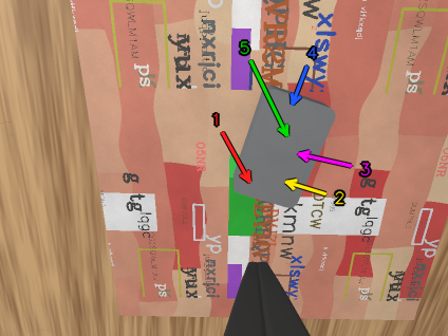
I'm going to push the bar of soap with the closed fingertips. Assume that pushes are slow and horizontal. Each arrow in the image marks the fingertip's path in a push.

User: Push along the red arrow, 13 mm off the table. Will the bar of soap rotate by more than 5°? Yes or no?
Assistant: Yes
